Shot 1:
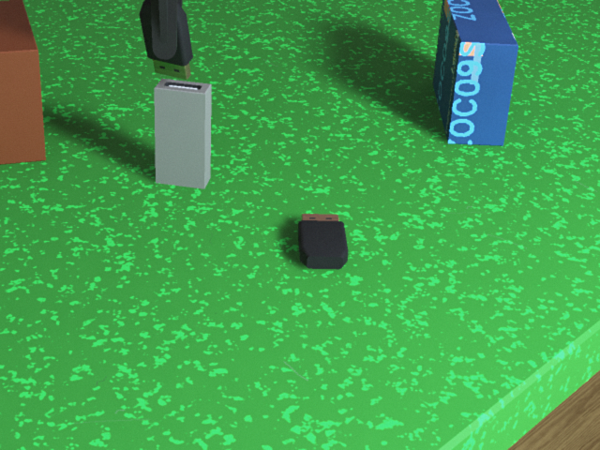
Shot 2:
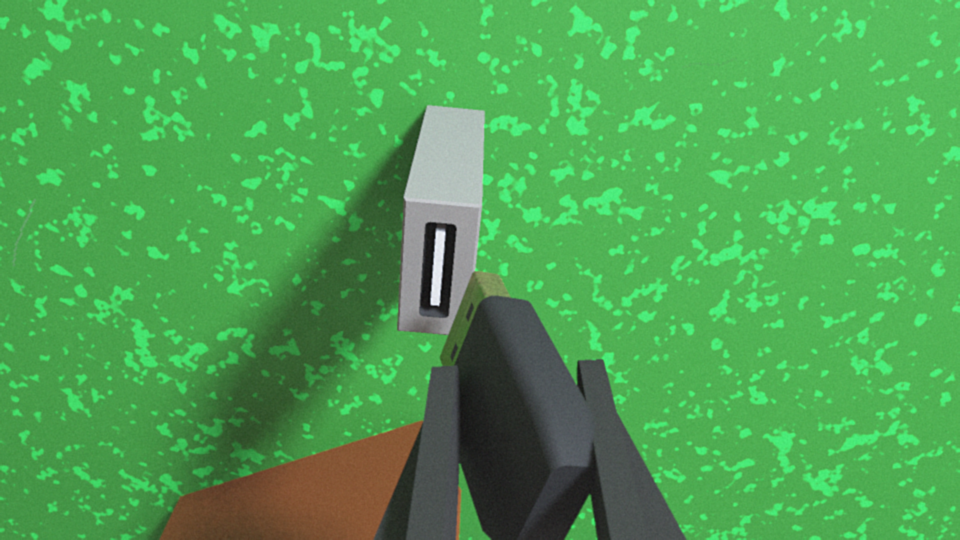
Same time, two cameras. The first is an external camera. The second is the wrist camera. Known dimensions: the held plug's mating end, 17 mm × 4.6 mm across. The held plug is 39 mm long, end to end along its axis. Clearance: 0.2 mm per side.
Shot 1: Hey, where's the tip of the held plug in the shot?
x=173, y=73
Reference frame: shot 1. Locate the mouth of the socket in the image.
x=183, y=85
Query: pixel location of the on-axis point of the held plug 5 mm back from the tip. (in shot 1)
x=171, y=65
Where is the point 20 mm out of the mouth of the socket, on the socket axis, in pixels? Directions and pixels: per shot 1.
x=182, y=45
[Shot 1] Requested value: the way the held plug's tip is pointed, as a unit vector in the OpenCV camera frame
[0.06, 0.70, 0.71]
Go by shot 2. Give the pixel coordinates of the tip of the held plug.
x=468, y=317
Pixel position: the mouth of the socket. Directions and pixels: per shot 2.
x=437, y=271
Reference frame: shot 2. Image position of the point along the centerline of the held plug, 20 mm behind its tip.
x=505, y=403
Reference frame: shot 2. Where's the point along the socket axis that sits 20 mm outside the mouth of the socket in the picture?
x=428, y=339
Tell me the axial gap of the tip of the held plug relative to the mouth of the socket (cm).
0.79
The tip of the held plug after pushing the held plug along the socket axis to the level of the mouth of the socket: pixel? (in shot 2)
x=469, y=291
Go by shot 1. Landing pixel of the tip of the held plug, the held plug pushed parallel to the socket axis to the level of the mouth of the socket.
x=173, y=89
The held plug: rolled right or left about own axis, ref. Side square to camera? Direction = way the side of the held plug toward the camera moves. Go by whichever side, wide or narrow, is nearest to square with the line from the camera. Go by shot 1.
Left
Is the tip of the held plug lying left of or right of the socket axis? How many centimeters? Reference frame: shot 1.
0.46 cm left
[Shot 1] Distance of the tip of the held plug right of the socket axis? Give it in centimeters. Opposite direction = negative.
-0.46
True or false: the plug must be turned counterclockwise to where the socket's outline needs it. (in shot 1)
True
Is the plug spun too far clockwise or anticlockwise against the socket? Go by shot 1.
clockwise
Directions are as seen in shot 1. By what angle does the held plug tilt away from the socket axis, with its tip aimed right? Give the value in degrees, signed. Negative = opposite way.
8
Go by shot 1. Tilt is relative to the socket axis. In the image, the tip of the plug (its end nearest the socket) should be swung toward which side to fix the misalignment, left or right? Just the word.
left
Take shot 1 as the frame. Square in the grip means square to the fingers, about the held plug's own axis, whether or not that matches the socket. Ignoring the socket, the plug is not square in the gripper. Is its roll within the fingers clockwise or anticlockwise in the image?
Clockwise
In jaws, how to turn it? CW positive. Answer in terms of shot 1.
-24°
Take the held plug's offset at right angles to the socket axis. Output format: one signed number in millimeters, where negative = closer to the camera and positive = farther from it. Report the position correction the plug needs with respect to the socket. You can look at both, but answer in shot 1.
4.5
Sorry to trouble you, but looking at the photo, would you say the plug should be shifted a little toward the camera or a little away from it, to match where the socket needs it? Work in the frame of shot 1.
away
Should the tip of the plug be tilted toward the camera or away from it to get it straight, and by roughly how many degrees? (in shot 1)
Toward the camera, 15°
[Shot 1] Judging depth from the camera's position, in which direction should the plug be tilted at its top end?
Away from the camera's position
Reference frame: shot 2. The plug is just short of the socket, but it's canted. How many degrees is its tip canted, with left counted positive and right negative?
+16°
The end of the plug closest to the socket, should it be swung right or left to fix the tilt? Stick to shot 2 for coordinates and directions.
It should be swung right.
